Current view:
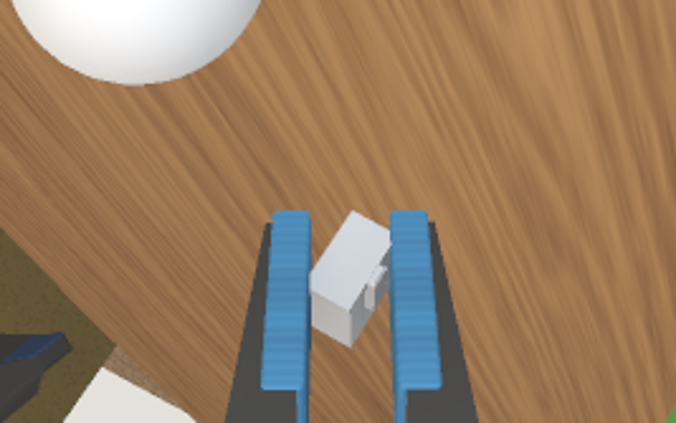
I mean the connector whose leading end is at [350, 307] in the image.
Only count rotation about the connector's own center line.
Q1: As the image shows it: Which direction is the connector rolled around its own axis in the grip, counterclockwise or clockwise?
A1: clockwise

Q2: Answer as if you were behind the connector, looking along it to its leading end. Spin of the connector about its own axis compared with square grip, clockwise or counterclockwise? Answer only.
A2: clockwise
